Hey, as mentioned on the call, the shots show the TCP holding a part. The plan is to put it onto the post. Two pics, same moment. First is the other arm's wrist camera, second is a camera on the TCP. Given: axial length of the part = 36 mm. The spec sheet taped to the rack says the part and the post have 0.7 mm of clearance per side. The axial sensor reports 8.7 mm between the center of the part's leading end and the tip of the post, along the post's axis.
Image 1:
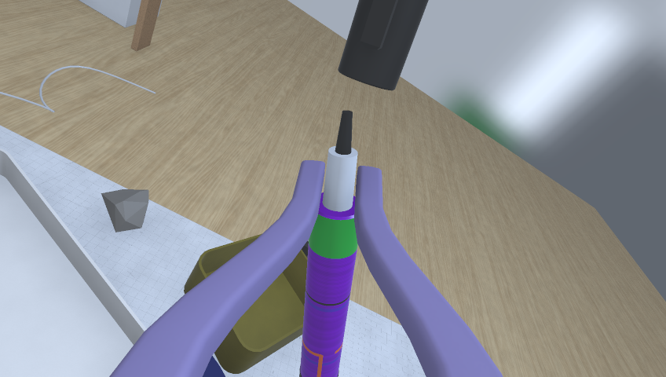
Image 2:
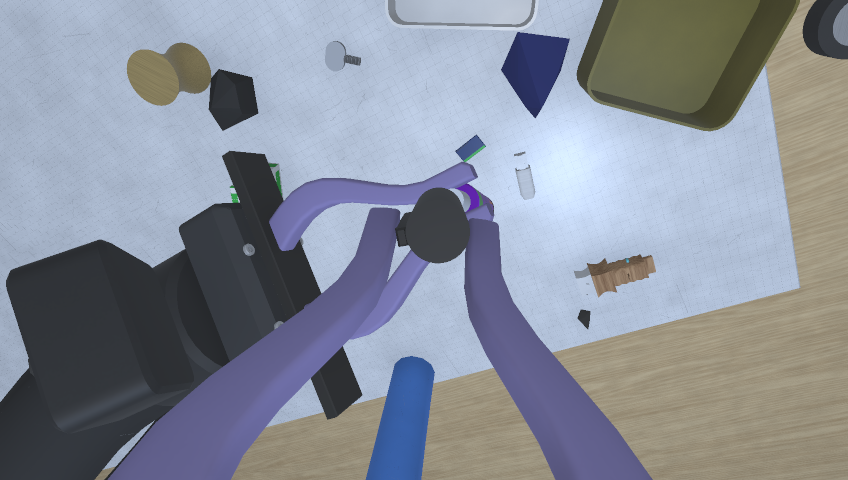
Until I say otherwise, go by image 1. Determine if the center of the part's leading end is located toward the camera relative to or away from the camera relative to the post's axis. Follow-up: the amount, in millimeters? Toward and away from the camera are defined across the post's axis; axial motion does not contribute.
2.5 mm toward
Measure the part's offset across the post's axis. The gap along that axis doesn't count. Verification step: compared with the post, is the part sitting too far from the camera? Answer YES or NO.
NO
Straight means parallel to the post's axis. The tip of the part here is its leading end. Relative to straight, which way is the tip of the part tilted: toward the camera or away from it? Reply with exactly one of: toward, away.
toward
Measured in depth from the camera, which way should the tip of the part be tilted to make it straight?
Away from the camera
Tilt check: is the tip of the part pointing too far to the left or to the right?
left
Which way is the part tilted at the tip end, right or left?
Left
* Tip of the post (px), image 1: [347, 111]
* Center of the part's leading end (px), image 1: [366, 80]
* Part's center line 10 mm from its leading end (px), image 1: [381, 35]
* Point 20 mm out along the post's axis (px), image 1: [356, 24]
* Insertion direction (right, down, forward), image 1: [-0.09, 0.87, 0.49]
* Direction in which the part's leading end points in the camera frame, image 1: [-0.30, 0.87, 0.40]
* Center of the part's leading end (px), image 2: [438, 211]
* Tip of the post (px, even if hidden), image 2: [446, 198]
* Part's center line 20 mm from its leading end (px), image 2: [438, 221]
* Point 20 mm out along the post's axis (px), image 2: [434, 194]
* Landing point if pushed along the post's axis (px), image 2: [443, 211]
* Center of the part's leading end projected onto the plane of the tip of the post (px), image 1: [361, 116]
